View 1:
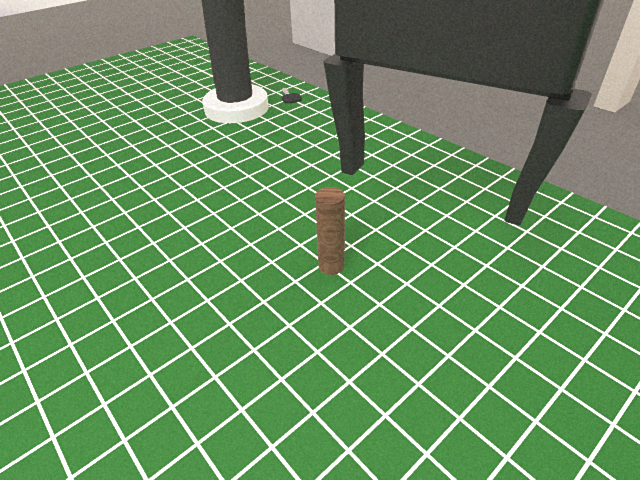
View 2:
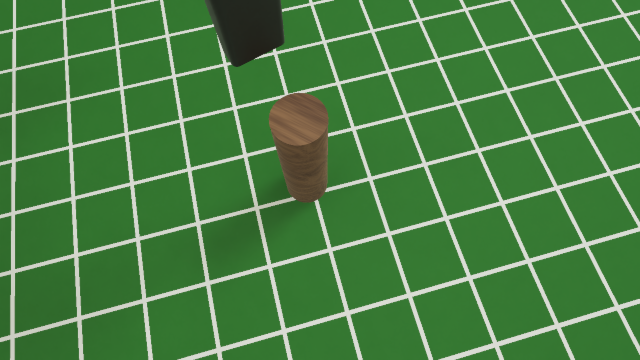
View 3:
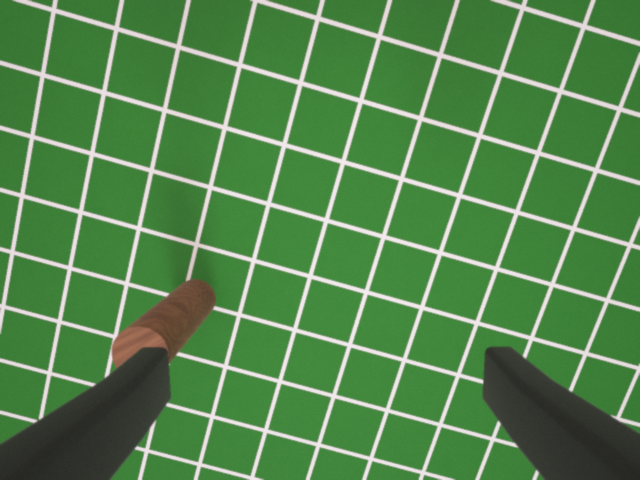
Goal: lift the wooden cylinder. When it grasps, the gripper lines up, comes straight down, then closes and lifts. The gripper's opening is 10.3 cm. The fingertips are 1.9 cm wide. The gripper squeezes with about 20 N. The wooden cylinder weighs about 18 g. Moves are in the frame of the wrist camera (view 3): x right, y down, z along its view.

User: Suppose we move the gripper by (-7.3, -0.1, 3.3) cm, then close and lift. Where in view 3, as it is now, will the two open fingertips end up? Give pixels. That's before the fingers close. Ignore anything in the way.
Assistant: (18, 345) and (270, 345)

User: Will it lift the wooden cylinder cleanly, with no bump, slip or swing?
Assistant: Yes
